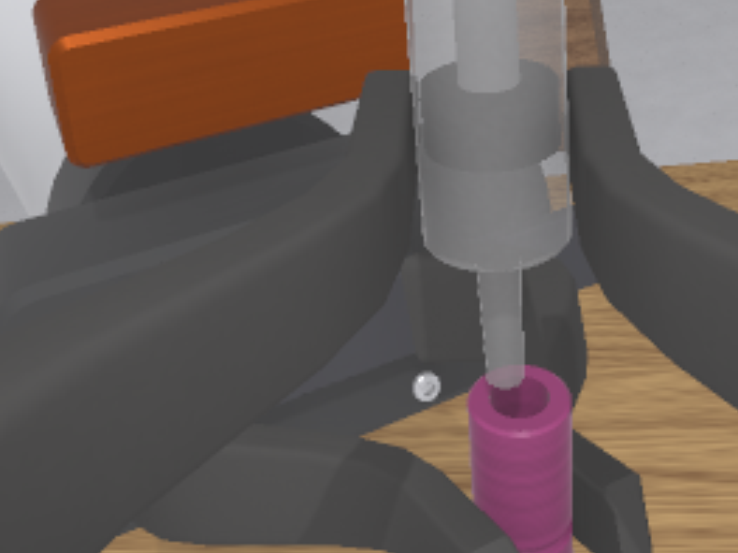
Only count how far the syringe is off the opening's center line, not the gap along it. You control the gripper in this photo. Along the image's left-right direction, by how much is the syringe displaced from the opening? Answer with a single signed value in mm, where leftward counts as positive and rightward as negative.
+1.4 mm

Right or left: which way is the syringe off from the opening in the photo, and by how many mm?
Left, 1.4 mm

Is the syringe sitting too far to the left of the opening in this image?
Yes

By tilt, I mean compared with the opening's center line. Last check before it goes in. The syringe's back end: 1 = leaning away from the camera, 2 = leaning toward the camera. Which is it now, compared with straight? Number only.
1

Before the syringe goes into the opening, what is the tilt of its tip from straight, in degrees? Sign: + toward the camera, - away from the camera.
+2°
